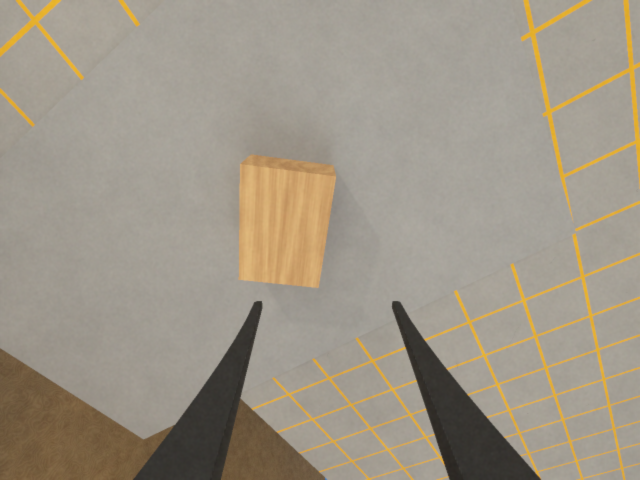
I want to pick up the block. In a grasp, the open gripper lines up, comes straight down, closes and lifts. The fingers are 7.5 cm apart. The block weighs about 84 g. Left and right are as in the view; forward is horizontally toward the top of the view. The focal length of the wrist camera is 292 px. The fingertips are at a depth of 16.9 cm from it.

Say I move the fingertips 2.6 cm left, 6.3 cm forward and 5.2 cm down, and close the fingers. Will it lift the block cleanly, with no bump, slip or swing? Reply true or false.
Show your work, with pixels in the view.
Open fingertips: (225, 173) and (342, 173)
Their height above the table: 1.4 cm
Way in: clear.
The fingers overlap it by 1.7 cm from their tips.
Width at the pads: 5.5 cm
Once gripped, the pads press on it about 5° from head-on.
Weight: about 84 g
Center of mass: (285, 222), 3.5 cm horizontally from the middle of where it's gripped
The pads can hold that.
Answer: true

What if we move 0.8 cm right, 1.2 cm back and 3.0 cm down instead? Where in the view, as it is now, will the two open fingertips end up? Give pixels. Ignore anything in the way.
(283, 289) and (391, 289)

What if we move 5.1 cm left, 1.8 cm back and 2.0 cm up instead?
(164, 354) and (303, 354)

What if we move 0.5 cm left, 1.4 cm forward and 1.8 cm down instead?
(256, 267) and (379, 267)

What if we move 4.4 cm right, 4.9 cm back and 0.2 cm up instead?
(336, 366) and (451, 366)

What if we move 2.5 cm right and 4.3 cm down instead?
(307, 265) and (412, 265)

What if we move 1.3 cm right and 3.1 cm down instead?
(288, 274) and (400, 274)

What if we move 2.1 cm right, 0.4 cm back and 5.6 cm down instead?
(303, 260) and (402, 260)
